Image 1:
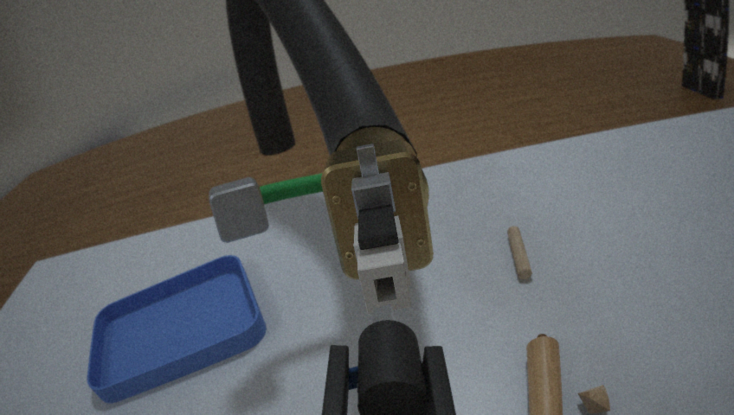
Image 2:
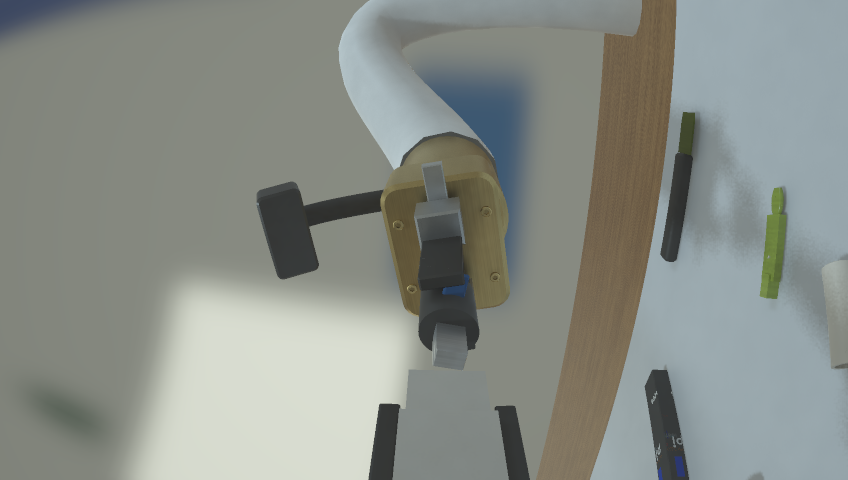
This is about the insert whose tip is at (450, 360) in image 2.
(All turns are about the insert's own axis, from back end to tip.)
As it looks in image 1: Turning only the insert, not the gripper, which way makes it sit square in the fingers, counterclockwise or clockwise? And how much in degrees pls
clockwise, 21°
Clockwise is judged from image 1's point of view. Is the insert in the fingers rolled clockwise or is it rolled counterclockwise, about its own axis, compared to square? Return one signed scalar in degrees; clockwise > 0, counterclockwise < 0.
-21
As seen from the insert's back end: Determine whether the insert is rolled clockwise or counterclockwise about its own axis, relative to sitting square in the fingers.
counterclockwise
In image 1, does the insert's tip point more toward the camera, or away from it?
away
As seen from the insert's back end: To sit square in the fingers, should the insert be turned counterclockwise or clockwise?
clockwise
